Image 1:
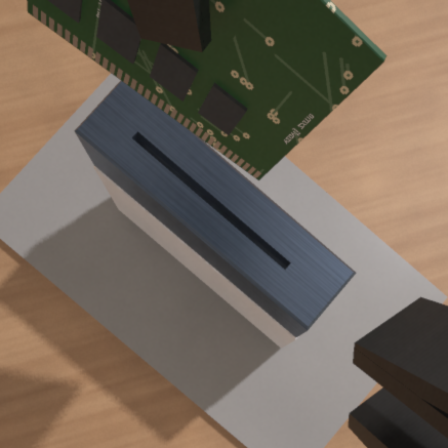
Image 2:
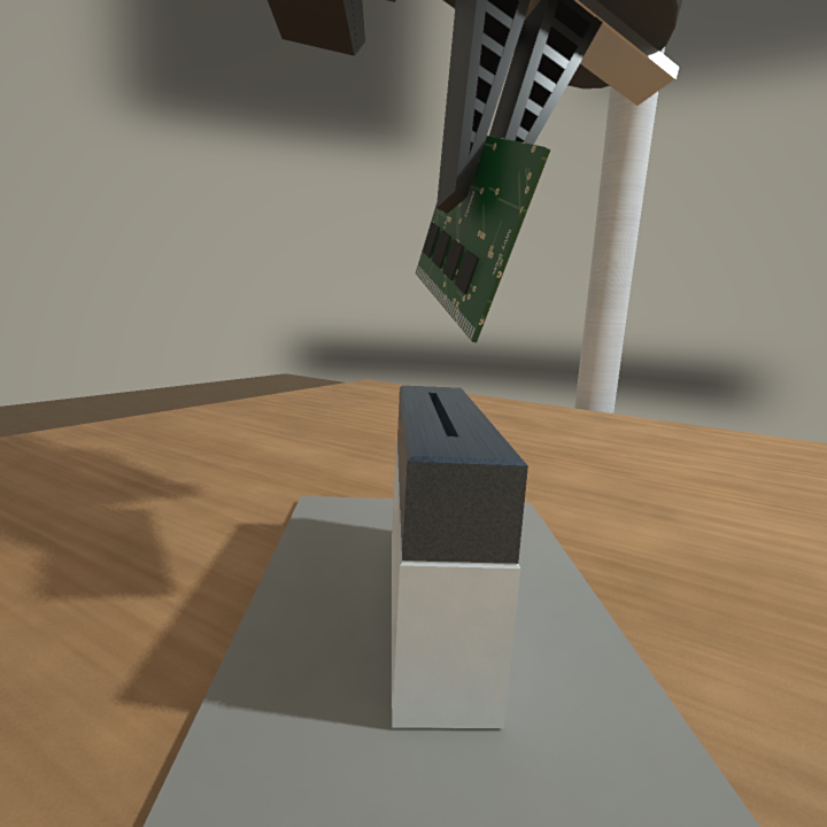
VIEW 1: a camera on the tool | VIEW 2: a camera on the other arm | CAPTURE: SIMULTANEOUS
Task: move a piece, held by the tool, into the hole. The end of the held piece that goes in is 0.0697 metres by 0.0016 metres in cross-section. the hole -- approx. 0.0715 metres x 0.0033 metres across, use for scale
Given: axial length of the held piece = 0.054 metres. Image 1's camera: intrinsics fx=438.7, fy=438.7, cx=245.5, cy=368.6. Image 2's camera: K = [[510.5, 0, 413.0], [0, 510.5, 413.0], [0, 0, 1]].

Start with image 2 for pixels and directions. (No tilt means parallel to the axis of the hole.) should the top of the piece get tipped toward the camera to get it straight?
no
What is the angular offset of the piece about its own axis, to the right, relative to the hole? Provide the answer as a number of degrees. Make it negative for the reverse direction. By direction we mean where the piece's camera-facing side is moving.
15
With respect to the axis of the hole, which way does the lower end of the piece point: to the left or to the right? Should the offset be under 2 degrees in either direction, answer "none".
left
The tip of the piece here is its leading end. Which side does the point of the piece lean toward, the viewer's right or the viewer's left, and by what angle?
The viewer's left, 15°
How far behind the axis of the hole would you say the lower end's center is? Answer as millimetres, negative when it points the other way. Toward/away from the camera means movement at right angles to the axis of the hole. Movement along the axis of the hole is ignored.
19
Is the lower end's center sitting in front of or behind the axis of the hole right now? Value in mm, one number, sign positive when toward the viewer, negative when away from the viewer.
-19
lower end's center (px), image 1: (156, 103)
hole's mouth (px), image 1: (211, 200)
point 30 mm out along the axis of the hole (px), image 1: (209, 157)
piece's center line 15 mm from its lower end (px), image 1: (170, 68)
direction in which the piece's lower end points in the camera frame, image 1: [-0.41, 0.03, 0.91]
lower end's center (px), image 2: (441, 303)
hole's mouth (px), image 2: (440, 410)
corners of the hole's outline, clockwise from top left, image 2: (428, 392), (436, 392), (459, 436), (446, 436)
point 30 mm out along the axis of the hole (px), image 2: (446, 319)
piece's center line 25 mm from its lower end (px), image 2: (464, 232)
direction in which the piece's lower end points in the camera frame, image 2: [-0.29, 0.84, 0.45]
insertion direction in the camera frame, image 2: [-0.05, 0.98, 0.20]
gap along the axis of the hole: 35 mm
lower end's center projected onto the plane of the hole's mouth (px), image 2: (435, 400)
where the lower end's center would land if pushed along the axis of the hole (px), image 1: (171, 166)
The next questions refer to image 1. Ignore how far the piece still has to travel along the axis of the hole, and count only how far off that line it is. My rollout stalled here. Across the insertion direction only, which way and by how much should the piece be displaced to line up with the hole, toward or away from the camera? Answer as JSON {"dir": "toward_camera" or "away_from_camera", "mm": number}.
{"dir": "toward_camera", "mm": 14}
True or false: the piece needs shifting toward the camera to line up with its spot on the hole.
True
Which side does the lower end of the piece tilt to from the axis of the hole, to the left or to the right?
left
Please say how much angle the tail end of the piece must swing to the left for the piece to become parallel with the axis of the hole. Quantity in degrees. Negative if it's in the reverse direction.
21
